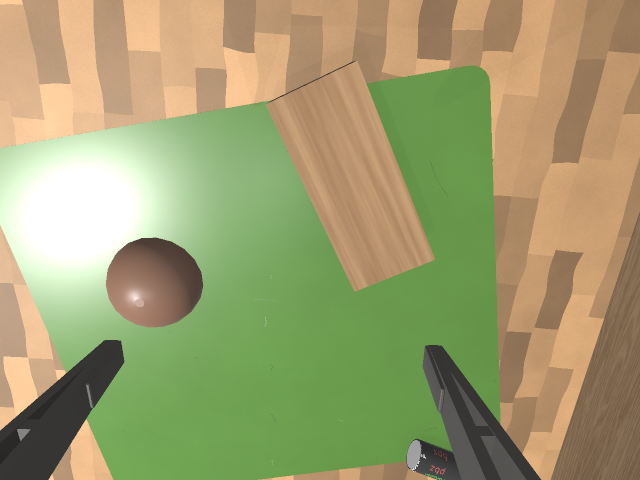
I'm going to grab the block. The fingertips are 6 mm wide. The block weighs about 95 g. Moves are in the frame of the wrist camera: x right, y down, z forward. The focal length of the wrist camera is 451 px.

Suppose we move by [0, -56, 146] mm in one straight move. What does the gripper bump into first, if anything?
The block
